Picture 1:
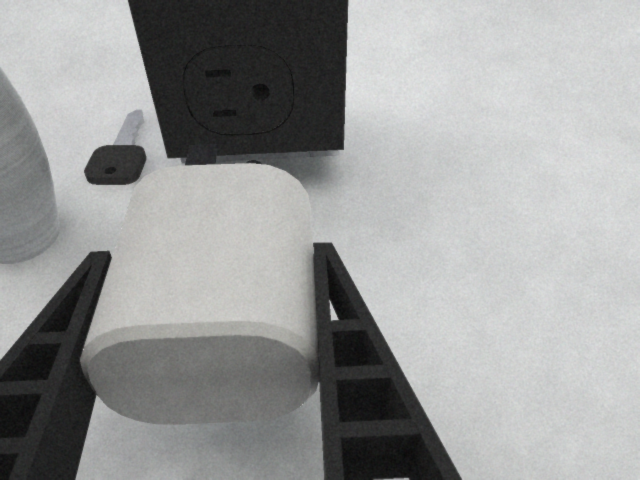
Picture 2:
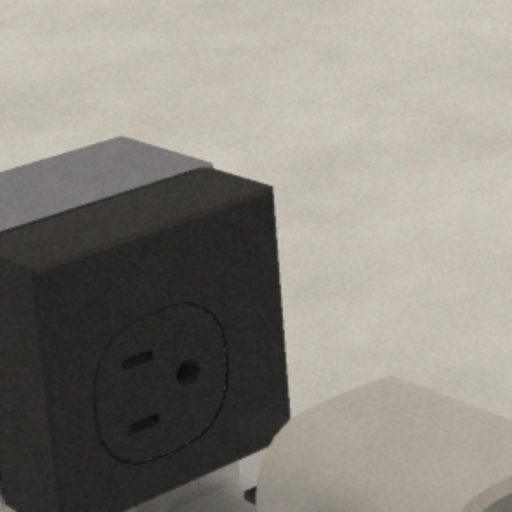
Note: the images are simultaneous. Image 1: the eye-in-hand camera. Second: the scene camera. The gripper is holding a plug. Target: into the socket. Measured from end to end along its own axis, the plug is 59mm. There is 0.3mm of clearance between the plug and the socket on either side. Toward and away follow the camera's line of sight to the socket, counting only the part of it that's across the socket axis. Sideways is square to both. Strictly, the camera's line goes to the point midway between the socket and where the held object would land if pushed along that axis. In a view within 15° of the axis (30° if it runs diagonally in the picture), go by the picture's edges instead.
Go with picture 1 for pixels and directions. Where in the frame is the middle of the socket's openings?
(239, 93)
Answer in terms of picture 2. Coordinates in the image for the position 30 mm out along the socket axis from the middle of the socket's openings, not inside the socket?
(269, 433)
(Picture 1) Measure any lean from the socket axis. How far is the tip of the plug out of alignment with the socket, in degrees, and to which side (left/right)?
2 degrees, right
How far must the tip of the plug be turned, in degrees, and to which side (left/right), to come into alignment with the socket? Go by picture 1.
2 degrees, left
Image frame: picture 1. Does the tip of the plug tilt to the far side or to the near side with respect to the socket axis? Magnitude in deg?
far side, 1°
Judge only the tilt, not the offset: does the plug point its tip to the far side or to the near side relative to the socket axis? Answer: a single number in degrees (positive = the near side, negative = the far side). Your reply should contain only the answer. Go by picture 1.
-1
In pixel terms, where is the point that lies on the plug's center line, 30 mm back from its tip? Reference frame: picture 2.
(400, 500)
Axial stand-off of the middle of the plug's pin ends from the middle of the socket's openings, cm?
3.38 cm
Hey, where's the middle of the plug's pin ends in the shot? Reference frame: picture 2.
(277, 443)
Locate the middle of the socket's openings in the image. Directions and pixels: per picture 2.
(162, 383)
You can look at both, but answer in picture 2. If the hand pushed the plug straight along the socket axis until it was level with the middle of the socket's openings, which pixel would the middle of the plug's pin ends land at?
(156, 386)
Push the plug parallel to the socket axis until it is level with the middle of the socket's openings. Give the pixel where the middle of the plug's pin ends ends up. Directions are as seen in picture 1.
(234, 93)
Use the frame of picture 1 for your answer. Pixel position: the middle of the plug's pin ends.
(229, 167)
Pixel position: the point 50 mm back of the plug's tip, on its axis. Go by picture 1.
(208, 340)
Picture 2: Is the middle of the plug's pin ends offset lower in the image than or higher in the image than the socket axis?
lower
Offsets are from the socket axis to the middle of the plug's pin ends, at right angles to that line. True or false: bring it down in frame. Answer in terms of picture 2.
False
